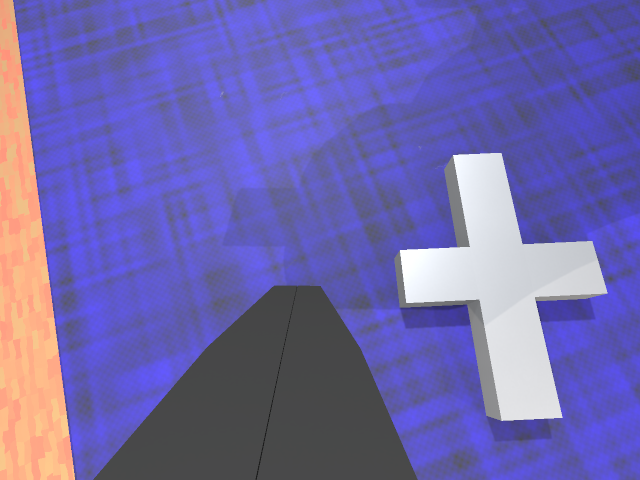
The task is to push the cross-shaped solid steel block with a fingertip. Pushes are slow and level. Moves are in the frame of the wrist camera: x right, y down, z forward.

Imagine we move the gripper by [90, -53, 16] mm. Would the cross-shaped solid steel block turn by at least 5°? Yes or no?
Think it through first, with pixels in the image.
The push goes from [297, 298] to [517, 165].
In the image, it goes mostly right.
The center of mass is at [494, 274].
The push's line passes above the center of mass.
Pushing right, above the center of mass, turns it clockwise.
Answer: Yes
